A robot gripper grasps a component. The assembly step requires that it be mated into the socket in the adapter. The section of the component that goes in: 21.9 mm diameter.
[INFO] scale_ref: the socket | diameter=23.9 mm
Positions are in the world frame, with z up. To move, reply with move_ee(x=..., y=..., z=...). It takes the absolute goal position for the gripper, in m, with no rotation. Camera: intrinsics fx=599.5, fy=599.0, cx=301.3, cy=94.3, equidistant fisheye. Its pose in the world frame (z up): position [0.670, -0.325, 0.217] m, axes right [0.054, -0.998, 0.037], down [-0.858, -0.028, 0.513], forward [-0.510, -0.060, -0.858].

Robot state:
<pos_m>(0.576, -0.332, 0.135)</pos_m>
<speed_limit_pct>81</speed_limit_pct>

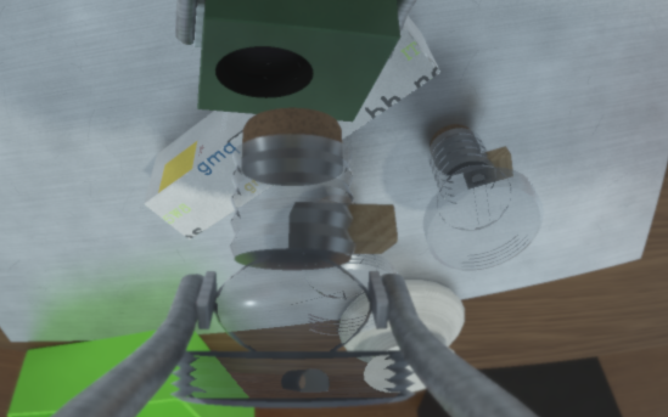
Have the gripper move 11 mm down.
move_ee(x=0.576, y=-0.332, z=0.124)

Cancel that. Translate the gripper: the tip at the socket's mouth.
move_ee(x=0.580, y=-0.325, z=0.118)
